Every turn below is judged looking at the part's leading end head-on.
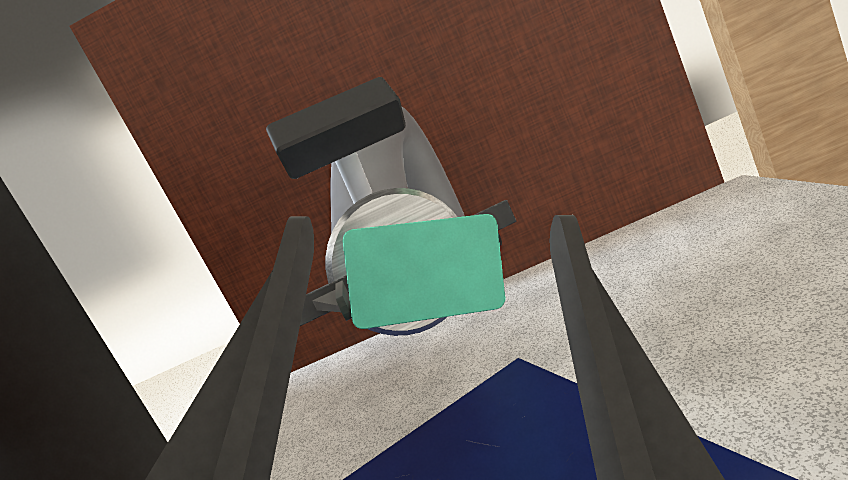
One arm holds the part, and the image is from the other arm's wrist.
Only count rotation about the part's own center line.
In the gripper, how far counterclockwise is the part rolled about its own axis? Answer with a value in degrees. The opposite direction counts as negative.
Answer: -18

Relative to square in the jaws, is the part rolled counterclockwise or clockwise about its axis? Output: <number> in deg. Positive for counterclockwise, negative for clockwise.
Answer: -18
